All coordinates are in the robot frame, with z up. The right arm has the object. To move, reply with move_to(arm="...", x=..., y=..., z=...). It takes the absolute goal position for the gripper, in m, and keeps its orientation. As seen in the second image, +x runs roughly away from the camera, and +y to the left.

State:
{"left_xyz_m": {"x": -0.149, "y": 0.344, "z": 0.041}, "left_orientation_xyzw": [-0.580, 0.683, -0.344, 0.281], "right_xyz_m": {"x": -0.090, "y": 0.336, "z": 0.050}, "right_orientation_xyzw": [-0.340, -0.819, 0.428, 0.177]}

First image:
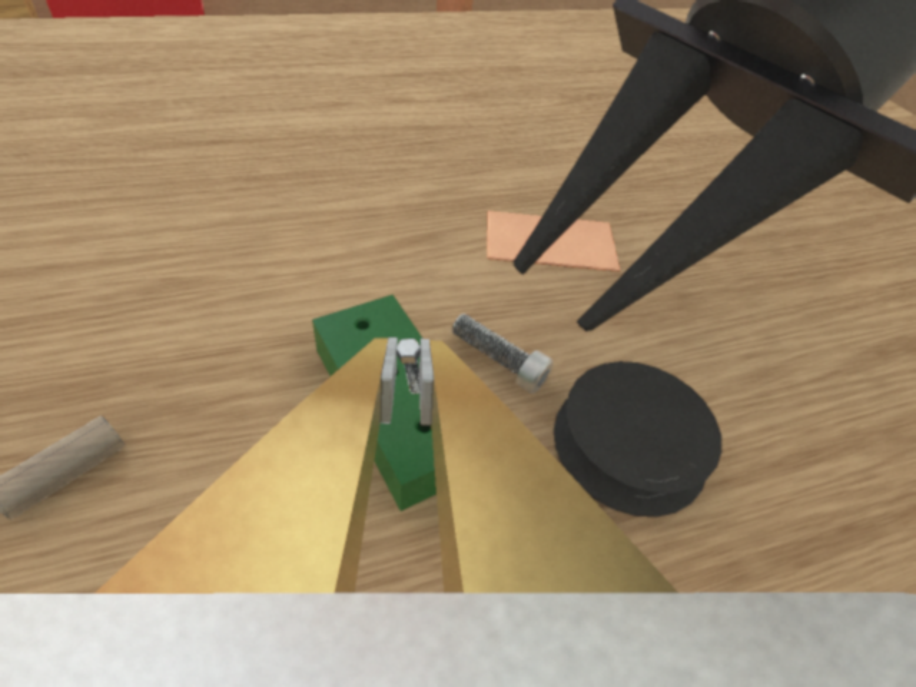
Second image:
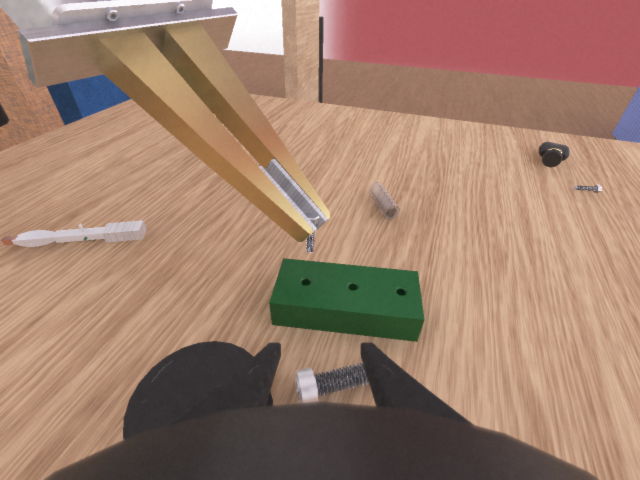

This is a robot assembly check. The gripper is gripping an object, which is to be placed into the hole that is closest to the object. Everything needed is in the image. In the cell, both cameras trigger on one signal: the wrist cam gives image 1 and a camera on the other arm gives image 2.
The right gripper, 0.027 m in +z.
move_to(arm="right", x=-0.090, y=0.336, z=0.077)
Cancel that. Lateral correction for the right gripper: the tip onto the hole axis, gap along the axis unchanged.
move_to(arm="right", x=-0.092, y=0.338, z=0.050)
